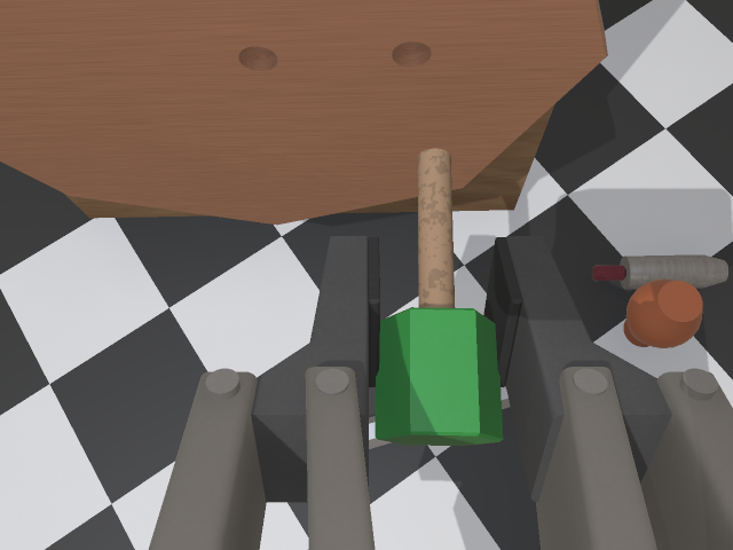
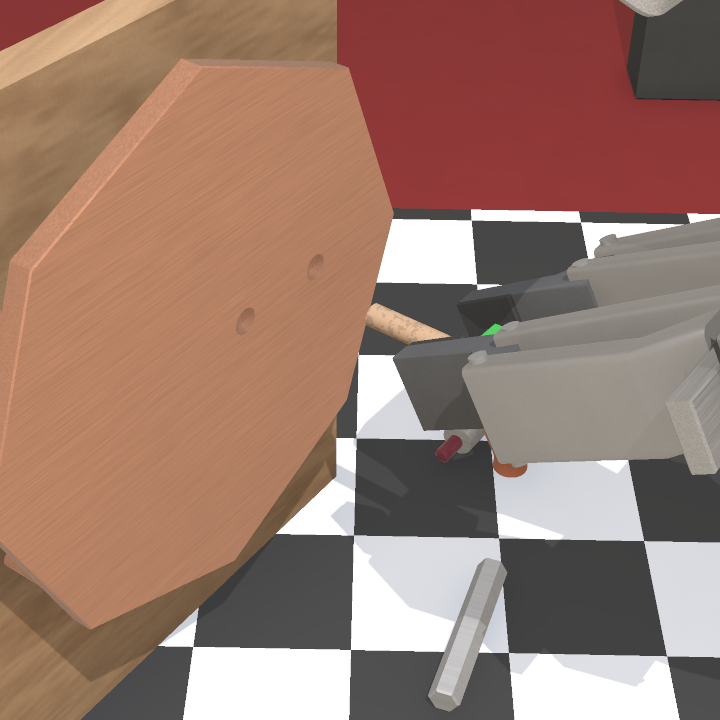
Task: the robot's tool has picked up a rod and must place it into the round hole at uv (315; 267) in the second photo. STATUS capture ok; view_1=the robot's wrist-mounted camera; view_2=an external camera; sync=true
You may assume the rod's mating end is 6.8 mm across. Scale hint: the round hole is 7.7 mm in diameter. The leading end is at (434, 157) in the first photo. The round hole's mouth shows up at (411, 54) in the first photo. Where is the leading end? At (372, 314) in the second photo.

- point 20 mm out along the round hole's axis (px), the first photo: (414, 145)
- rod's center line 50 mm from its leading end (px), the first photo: (438, 405)
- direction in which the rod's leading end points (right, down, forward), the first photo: [0.02, -0.94, 0.33]
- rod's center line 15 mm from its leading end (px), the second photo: (417, 335)
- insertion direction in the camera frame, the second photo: [-0.82, -0.37, 0.44]
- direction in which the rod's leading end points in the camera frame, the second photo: [-0.81, -0.38, 0.46]
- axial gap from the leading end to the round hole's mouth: 0.016 m
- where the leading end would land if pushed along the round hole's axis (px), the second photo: (325, 294)
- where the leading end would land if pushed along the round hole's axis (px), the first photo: (431, 89)

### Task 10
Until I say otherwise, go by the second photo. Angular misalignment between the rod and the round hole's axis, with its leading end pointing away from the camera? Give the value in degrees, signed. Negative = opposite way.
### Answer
+1

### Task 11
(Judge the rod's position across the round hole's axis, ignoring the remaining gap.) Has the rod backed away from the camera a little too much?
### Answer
Yes

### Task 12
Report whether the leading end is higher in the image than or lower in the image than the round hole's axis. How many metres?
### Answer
lower, 0.006 m

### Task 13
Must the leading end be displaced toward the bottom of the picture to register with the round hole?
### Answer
no

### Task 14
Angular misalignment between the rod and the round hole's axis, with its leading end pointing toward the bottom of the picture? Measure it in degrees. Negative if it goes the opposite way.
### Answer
-1
